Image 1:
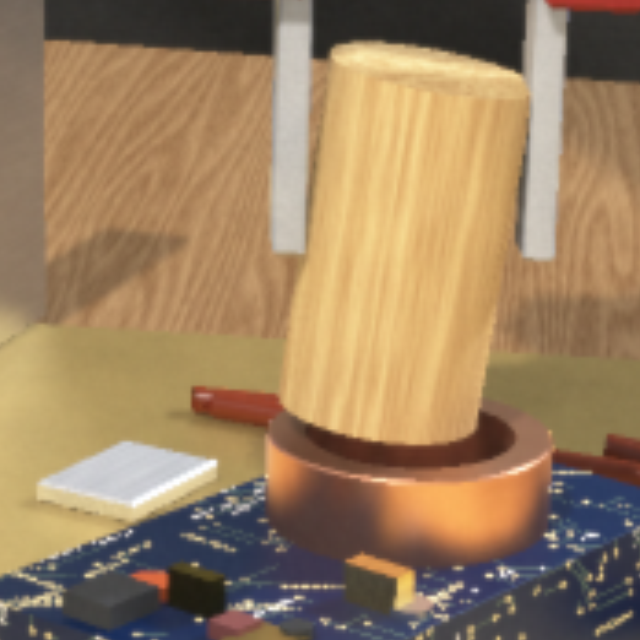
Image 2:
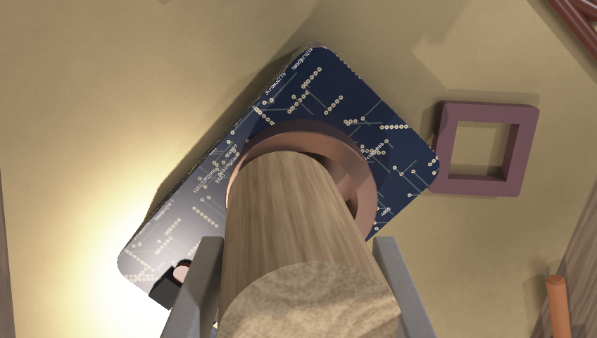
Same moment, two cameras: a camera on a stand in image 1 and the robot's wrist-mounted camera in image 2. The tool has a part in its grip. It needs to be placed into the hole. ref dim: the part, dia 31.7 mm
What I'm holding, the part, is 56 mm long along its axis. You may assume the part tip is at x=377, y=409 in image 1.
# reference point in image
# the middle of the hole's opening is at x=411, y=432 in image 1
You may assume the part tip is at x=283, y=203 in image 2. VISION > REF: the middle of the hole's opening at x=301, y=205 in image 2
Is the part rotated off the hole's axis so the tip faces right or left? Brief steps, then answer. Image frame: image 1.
Tip at x=377, y=409
50 mm back along its center line: x=426, y=109
If it were straight, that would be at x=388, y=105
The difference has a component of 38.6 px right
At about 6.53 px/mm, that's 38.6 / 6.53 = 5.9 mm
Its rear end leans asin(5.9 / 50) = 7° that way, so its tip points left
Answer: left
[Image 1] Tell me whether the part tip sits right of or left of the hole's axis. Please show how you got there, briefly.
Tip at x=377, y=409, hole at x=411, y=432
Gap along the axis ≈ 3.2 mm
Pushed straight in, it lands at x=377, y=428
Its miss has a component of 34.6 px left
Scale that way ≈ 6.3 px/mm
Offset = 34.6 / 6.3 = 5.5 mm
Answer: left
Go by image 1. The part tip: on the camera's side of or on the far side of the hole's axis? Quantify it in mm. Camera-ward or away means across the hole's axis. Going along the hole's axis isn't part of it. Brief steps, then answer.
Image 1: tip at x=377, y=409, hole at x=411, y=432
Image 2: tip at x=283, y=203, hole at x=301, y=205
Let g be the gap along the axis, d the offset away from image 1's camera, and s the offset to the right in image 1
s ≈ -5.5 mm
In image 1 it looks 3.6 mm out along the axis: 0.94 g + 0.33 d = 3.6
In image 2 it looks -0.7 mm out along the axis: 0.42 g - 0.9 d + 0.11 s = -0.7
Solving: g = 3.3 mm, d = 1.6 mm
Answer: far side, 1.6 mm
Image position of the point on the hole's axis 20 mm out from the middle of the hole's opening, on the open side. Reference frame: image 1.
x=416, y=314
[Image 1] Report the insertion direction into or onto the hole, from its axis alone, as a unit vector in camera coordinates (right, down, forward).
[-0.10, 0.93, 0.34]
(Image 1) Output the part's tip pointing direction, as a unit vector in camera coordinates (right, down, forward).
[-0.21, 0.93, 0.31]
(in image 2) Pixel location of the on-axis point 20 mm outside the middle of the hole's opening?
x=301, y=238
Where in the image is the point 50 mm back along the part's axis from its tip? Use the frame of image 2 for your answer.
x=306, y=318
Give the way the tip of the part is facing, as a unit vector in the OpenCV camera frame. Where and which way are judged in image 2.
[-0.12, -0.34, 0.93]
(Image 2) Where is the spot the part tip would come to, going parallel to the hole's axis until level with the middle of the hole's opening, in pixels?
x=283, y=198
